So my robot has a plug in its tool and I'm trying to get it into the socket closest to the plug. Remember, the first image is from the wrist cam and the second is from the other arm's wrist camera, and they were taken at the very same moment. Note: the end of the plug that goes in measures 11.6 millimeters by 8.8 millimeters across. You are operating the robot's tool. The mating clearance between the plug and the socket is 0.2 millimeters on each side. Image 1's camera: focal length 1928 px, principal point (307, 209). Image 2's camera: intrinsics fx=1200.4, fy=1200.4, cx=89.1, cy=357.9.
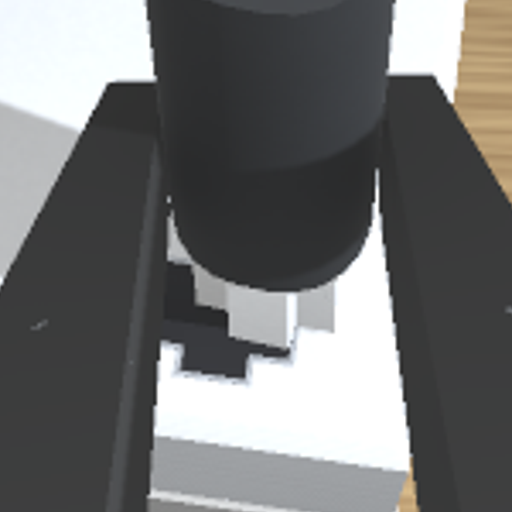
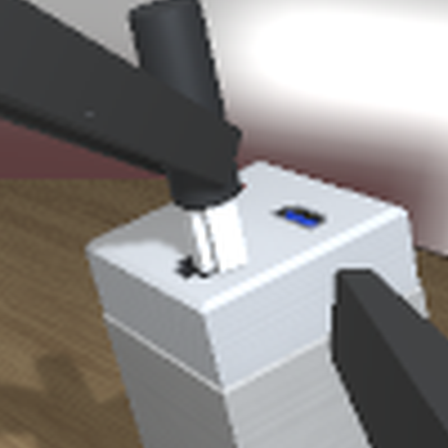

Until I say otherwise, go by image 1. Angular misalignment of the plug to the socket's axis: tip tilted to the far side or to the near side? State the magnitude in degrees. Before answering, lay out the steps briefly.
If it were straight, the plug would be seen about 20° from end-on
It's seen about 23° from end-on
Its tail end leans 23 - 20 = 3° to the far side, so its tip points to the near side
=> Near side, 3 degrees
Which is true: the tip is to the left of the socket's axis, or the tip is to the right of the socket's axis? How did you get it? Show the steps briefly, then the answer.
Tip at (274, 283), socket at (222, 309)
Gap along the axis ≈ 0.4 mm
Pushed straight in, it lands at (274, 285)
Its miss has a component of 50.3 px right
Scale that way ≈ 11.99 px/mm
Offset = 50.3 / 11.99 = 4.2 mm
=> Right
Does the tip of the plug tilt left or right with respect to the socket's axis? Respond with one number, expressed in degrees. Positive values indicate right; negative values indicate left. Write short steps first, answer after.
Tip at (274, 283)
30 mm back along its center line: (272, 116)
If it were straight, that would be at (284, 131)
The difference has a component of 12.8 px left
At about 14.44 px/mm, that's 12.8 / 14.44 = 0.9 mm
Its tail end leans asin(0.9 / 30) = 2° that way, so its tip points right
=> 2
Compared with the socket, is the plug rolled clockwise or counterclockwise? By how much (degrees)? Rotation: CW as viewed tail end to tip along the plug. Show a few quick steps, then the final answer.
Across its tip, its midline runs from (206, 268) to (342, 297)
Matched to the socket, that would run from (205, 274) to (343, 292)
So it's rolled about 5° clockwise
=> Clockwise, 5 degrees
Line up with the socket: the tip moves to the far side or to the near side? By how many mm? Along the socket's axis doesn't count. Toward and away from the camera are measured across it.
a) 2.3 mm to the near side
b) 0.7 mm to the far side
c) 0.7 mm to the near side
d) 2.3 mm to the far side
a
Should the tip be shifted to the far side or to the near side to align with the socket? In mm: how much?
Near side, 2.3 mm
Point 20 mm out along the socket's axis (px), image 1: (222, 218)
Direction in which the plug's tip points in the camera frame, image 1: [-0.01, 0.42, 0.91]
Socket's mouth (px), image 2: (203, 264)
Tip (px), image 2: (222, 261)
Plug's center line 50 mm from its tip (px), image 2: (169, 33)
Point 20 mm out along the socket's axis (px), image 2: (181, 180)
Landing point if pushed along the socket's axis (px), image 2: (223, 263)
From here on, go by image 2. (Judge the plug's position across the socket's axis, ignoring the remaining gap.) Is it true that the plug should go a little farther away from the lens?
Yes
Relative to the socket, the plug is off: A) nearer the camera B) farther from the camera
A
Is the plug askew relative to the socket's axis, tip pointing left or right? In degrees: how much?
Left, 1 degree
